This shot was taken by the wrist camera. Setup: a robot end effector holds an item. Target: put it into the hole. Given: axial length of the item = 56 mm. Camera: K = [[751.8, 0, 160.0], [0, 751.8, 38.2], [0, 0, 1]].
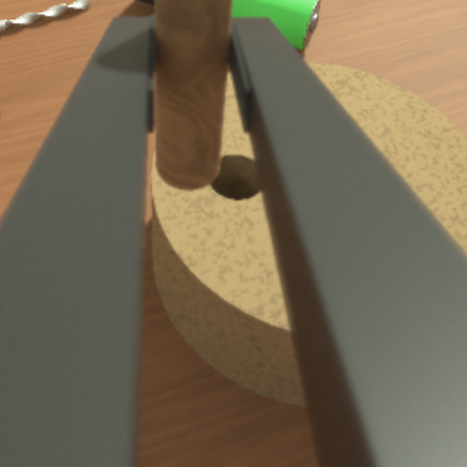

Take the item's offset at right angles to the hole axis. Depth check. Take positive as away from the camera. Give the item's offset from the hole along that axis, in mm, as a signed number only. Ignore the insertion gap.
-27.4

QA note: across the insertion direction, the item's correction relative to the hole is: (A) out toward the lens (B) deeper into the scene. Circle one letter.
B

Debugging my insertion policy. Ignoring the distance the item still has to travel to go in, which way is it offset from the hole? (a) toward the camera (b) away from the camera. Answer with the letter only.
a

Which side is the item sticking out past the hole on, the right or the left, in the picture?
left

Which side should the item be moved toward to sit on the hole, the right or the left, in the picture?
right
